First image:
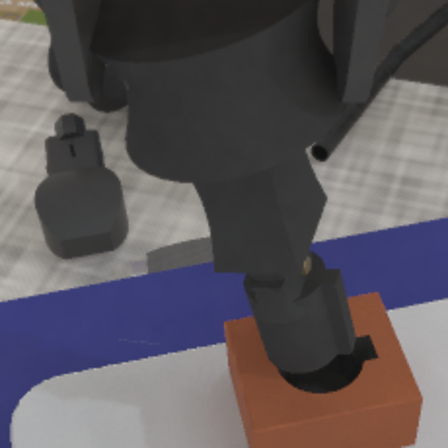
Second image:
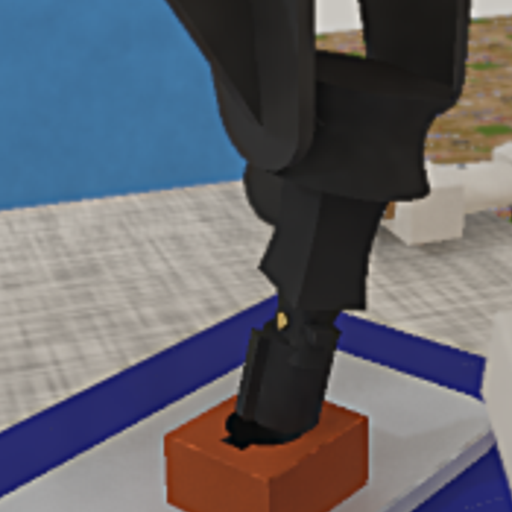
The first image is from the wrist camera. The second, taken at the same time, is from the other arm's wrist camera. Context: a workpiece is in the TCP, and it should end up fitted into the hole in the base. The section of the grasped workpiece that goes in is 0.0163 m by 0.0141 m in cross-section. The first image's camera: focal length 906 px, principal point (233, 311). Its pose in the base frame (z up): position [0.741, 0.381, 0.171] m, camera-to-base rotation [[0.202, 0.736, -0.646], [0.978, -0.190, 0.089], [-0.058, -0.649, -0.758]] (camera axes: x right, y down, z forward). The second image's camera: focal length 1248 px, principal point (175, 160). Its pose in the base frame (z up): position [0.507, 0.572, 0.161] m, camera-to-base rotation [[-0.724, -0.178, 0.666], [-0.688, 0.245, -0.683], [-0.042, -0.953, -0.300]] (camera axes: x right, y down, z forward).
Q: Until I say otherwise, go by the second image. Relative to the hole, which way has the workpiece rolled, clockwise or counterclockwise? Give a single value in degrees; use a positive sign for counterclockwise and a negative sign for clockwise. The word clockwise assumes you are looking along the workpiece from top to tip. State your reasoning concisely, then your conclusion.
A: Across its tip, its midline runs from (244, 415) to (318, 415)
Matched to the hole, that would run from (256, 425) to (306, 406)
So it's rolled about 28° clockwise
Answer: -28
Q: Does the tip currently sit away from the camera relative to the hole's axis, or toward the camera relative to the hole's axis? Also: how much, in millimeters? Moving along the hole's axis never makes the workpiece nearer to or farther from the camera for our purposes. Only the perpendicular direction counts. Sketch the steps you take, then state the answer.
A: The second image: tip at (282, 415), hole at (266, 424)
The first image: tip at (304, 345), hole at (319, 357)
Let g be the gap along the axis, d the offset away from the second image's camera, and s the offset to the right in the second image
s ≈ 3.0 mm
In the second image it looks 1.6 mm out along the axis: 0.87 g + 0.49 d = 1.6
In the first image it looks 2.1 mm out along the axis: 0.61 g - 0.66 d + 0.44 s = 2.1
Solving: g = 1.6 mm, d = 0.3 mm
Answer: 0.3 mm away
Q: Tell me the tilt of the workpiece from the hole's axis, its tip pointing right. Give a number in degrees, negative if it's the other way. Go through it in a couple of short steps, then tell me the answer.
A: Tip at (282, 415)
50 mm back along its center line: (338, 168)
If it were straight, that would be at (277, 166)
The difference has a component of 60.9 px right
At about 5.61 px/mm, that's 60.9 / 5.61 = 10.9 mm
Its top leans asin(10.9 / 50) = 13° that way, so its tip points left
Answer: -13
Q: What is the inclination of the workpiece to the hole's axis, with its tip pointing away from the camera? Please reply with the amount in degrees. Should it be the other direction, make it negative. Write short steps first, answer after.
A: If it were straight, the workpiece would be seen about 61° from end-on
It's seen about 64° from end-on
Its top leans 64 - 61 = 3° away from the camera, so its tip points toward the camera
Answer: -3
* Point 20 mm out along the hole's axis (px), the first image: (321, 282)
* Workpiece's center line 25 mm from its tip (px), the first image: (274, 240)
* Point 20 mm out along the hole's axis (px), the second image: (264, 328)
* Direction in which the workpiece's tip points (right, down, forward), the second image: [-0.18, 0.95, 0.27]
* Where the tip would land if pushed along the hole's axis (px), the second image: (282, 423)
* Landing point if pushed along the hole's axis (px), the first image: (304, 350)
